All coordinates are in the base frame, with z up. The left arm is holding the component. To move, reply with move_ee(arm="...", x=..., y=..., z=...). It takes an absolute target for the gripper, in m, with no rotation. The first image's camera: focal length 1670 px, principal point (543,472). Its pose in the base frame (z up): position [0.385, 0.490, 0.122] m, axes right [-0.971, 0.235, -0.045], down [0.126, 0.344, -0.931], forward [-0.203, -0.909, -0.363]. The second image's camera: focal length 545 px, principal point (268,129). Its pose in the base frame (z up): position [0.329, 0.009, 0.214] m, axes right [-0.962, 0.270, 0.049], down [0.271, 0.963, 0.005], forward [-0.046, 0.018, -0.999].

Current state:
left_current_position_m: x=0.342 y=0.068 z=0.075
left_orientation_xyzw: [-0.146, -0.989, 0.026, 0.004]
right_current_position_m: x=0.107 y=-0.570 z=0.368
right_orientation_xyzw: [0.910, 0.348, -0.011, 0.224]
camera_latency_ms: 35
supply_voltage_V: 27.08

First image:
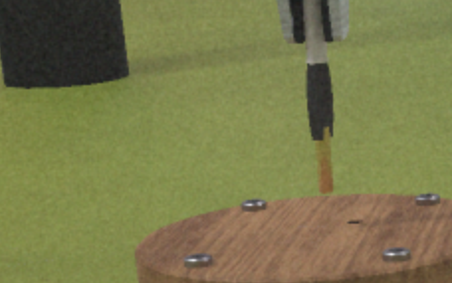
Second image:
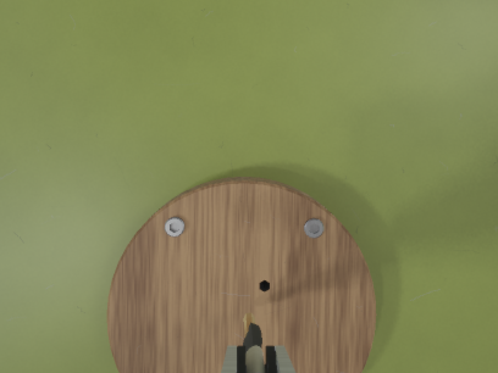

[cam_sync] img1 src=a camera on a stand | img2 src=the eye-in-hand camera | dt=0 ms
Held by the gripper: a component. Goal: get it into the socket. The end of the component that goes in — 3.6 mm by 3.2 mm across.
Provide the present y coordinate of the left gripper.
0.068

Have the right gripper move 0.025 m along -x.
move_ee(arm="right", x=0.082, y=-0.570, z=0.368)
